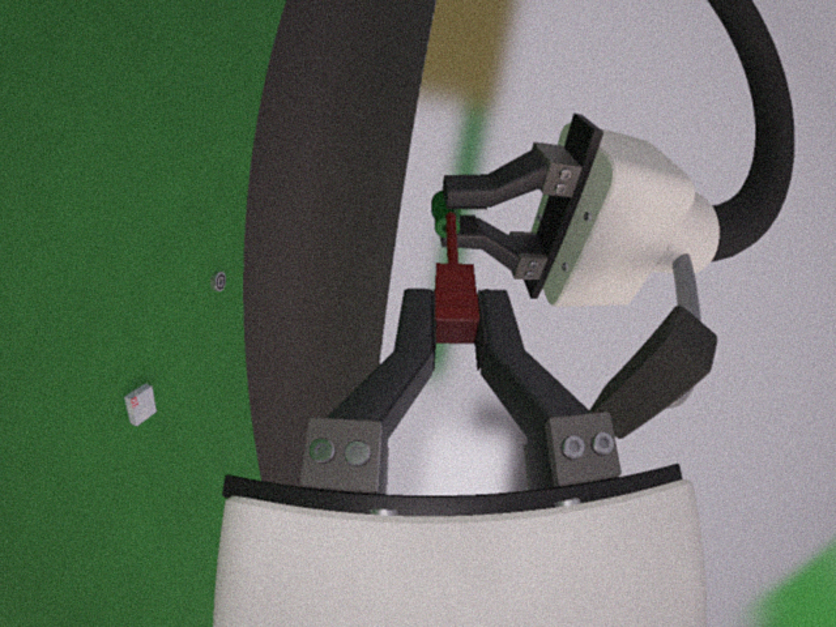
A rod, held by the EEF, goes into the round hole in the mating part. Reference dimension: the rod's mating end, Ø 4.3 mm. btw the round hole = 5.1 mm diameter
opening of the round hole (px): [447, 228]

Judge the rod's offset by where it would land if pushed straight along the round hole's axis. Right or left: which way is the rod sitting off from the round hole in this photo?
right

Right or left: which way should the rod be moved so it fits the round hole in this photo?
left
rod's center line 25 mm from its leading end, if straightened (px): [453, 253]
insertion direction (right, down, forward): [0.03, -0.78, 0.62]
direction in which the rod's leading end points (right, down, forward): [0.04, -0.78, 0.62]
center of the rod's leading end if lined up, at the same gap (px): [447, 235]
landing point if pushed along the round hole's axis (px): [449, 209]

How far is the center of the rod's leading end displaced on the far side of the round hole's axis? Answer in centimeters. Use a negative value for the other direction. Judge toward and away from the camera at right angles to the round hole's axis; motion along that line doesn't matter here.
-1.10

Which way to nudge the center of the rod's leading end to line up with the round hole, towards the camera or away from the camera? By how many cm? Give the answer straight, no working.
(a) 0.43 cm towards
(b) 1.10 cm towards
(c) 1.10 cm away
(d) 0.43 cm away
c
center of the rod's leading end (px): [450, 216]
